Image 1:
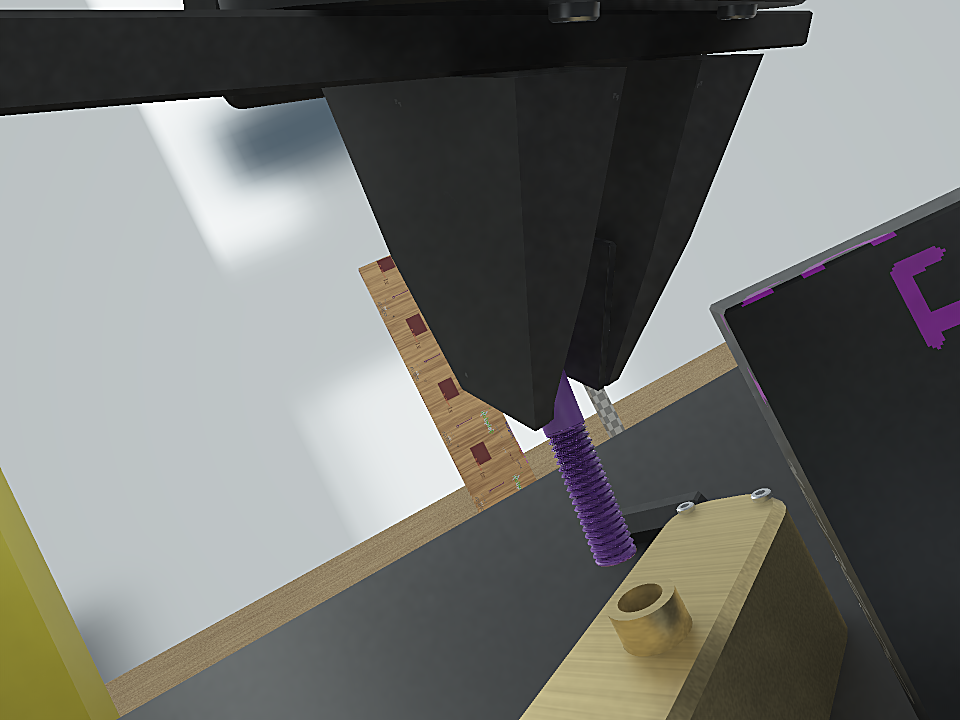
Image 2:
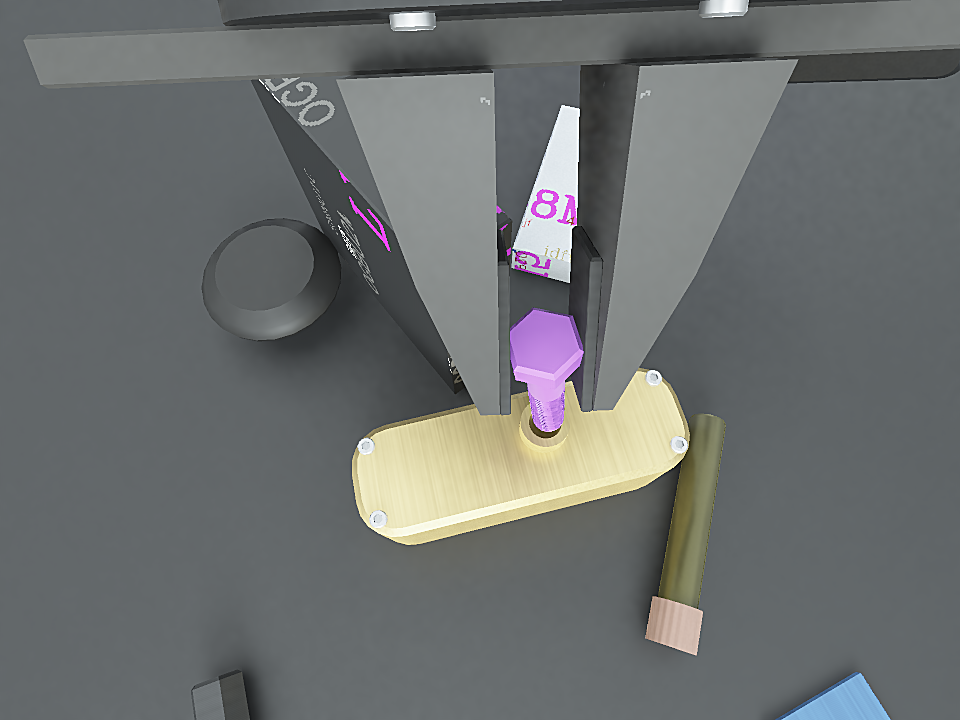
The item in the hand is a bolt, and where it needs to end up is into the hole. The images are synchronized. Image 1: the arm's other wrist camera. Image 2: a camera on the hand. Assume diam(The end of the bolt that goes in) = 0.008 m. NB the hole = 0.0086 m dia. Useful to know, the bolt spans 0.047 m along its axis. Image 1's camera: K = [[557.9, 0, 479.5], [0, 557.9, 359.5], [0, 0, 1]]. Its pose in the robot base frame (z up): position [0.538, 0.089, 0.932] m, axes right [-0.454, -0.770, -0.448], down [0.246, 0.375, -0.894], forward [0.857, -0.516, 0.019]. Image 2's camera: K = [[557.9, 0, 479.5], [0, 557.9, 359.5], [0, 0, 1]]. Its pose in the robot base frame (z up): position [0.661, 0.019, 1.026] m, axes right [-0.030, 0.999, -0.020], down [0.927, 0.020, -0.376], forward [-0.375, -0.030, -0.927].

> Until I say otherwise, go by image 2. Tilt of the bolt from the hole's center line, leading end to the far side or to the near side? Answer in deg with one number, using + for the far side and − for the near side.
2
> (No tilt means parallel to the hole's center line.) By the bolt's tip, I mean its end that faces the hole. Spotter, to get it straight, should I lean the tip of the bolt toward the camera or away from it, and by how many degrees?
Toward the camera, 2°
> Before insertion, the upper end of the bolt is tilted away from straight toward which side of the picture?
Left
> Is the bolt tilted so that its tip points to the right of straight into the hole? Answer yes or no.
yes
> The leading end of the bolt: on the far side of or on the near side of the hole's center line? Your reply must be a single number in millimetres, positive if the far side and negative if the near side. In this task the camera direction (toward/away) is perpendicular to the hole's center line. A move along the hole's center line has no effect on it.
-1
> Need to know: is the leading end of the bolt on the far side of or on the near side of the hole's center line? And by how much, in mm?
near side, 1 mm
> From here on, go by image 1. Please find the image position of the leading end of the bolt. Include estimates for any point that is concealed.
[616, 557]
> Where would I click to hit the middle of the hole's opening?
[639, 597]
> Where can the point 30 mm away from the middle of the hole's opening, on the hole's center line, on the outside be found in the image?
[564, 447]
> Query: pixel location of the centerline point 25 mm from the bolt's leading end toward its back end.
[564, 427]
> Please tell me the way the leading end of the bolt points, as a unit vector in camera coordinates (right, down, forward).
[0.36, 0.93, -0.08]
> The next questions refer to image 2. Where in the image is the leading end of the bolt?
[548, 416]
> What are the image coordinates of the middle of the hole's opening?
[545, 422]
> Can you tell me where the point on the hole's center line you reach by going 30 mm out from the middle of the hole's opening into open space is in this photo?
[557, 384]
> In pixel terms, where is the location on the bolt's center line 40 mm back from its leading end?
[544, 356]
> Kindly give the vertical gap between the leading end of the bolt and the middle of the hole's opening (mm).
8 mm
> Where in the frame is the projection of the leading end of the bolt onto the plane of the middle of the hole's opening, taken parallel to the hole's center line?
[545, 425]
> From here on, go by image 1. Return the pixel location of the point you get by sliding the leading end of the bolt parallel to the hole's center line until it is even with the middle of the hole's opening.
[636, 597]
